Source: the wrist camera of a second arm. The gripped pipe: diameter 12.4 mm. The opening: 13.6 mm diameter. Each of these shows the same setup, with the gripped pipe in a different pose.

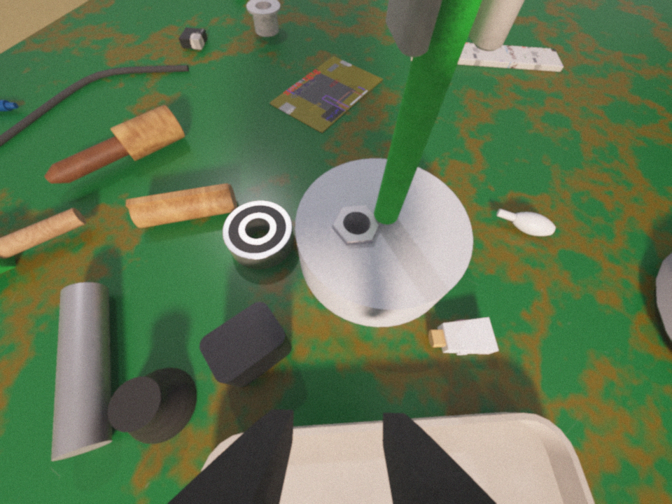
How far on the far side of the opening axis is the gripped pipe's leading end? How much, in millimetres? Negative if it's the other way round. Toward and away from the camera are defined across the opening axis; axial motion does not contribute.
8.4
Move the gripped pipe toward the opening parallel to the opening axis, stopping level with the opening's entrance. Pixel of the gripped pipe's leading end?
(385, 215)

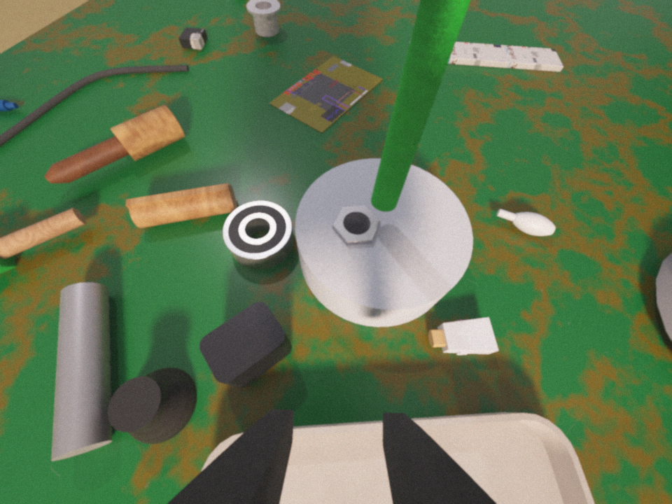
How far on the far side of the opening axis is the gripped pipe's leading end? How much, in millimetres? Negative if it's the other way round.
7.3
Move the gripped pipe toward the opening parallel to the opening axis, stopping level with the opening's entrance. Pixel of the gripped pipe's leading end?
(379, 215)

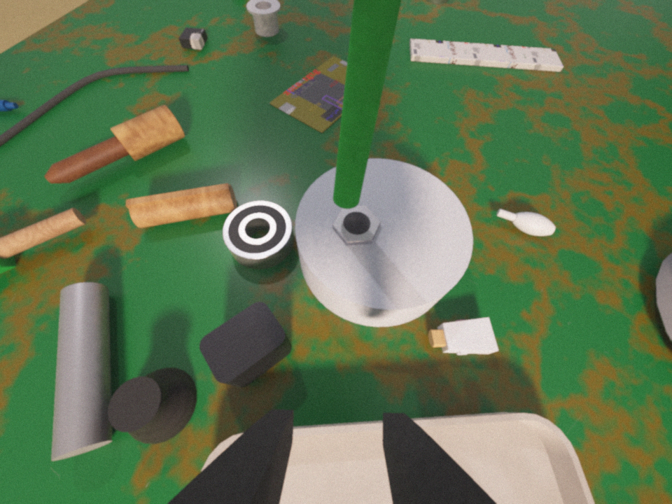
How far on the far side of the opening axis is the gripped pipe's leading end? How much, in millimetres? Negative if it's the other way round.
4.0
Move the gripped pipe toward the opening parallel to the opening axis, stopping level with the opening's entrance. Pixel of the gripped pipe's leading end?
(344, 214)
